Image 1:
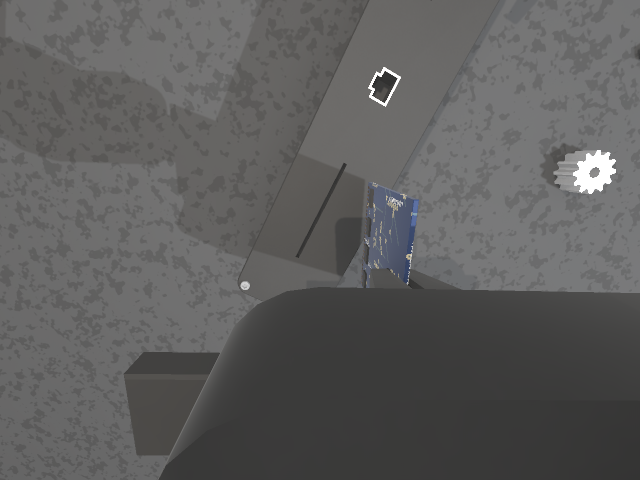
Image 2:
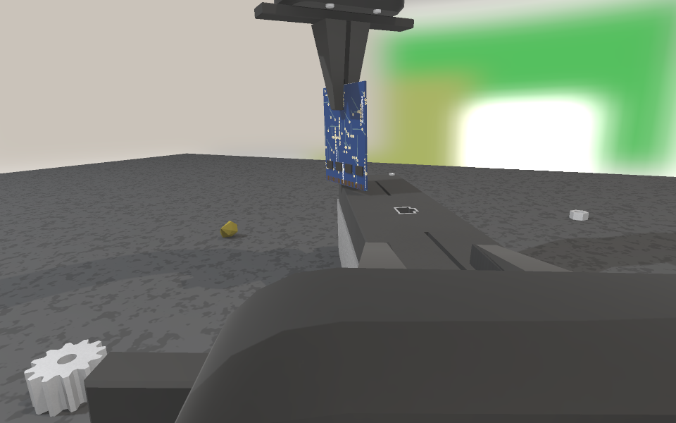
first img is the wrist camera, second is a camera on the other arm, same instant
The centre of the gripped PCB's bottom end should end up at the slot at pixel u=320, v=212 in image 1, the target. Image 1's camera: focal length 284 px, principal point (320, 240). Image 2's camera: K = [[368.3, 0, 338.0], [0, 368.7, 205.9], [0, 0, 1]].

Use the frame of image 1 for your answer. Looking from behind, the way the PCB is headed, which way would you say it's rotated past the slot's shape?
Counterclockwise.
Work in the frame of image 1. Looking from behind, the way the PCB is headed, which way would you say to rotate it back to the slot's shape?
Clockwise.
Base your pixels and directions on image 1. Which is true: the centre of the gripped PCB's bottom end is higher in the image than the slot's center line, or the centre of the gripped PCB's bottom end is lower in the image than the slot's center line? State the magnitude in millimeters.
lower, 12.0 mm
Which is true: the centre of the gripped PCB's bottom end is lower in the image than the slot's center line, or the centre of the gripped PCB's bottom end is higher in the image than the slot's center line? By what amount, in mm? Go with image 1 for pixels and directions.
lower, 12.0 mm
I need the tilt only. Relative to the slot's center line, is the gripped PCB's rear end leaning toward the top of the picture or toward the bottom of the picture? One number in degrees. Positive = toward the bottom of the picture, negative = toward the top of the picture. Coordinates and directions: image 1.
0
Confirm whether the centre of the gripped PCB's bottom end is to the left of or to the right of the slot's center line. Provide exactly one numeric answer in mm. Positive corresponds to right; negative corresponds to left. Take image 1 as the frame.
24.5
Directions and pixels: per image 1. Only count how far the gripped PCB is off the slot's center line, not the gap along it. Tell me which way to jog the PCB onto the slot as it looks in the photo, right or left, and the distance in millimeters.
Left, 24.5 millimeters
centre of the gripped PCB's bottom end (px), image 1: (365, 235)
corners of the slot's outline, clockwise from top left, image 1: (343, 163), (346, 165), (299, 257), (295, 255)
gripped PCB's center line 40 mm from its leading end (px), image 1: (382, 260)
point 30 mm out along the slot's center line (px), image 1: (321, 224)
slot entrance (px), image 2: (382, 187)
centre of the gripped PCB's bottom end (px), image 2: (345, 185)
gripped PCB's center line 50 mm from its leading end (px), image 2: (343, 114)
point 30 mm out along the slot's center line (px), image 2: (382, 146)
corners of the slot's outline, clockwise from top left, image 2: (374, 181), (377, 181), (391, 195), (388, 195)
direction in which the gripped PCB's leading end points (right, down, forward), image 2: [0.03, 0.97, 0.24]
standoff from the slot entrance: 3.0 mm
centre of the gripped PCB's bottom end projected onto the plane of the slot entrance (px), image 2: (345, 189)
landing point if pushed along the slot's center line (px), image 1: (364, 234)
